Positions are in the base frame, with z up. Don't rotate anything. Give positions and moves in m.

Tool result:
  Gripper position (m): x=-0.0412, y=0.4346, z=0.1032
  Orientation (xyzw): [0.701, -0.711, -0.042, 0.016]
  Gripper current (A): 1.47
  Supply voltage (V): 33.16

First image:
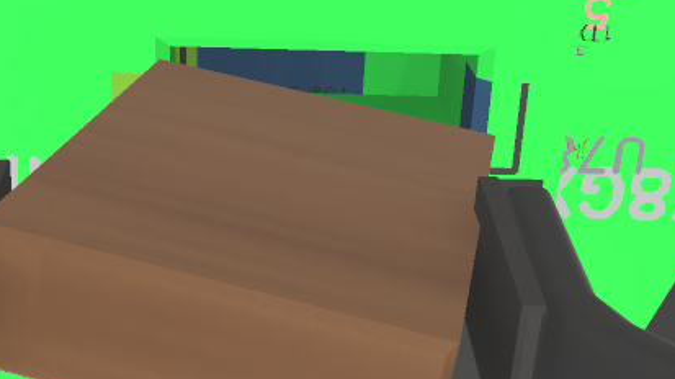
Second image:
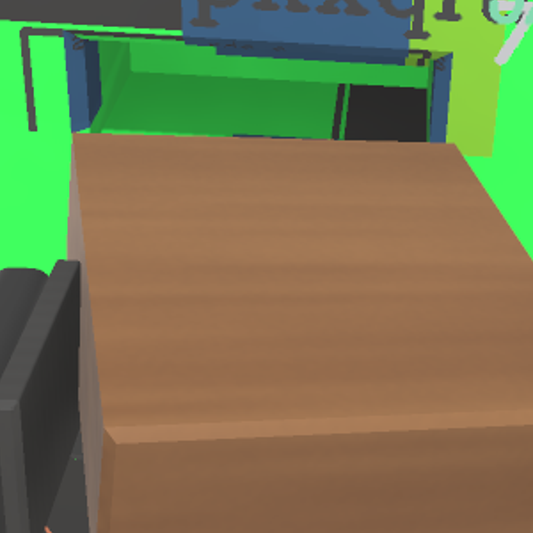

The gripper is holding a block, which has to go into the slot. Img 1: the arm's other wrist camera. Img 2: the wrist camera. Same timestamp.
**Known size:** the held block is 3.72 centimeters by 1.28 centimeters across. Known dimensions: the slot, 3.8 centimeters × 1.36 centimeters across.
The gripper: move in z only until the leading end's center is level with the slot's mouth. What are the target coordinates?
x=-0.0412, y=0.4346, z=0.0873
